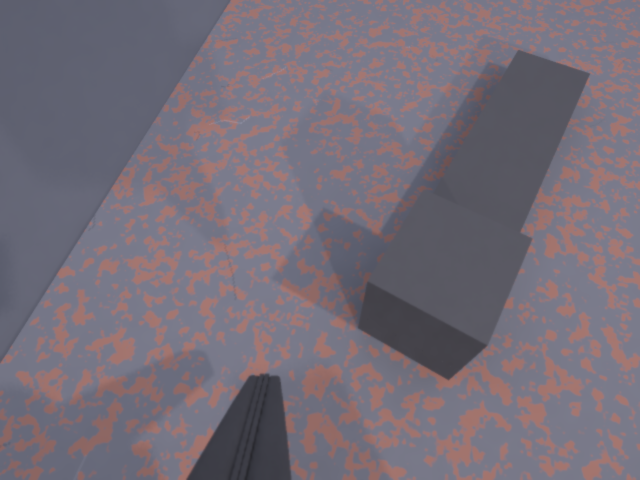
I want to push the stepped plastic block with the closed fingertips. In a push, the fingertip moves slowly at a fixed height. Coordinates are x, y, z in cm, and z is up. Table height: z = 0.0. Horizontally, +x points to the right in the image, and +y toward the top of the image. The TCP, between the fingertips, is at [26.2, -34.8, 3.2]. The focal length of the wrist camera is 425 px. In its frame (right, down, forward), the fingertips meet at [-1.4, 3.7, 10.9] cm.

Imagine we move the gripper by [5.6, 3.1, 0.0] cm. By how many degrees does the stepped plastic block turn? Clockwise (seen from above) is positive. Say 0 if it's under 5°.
-8

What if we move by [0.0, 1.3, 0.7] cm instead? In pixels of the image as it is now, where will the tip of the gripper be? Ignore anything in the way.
[265, 326]
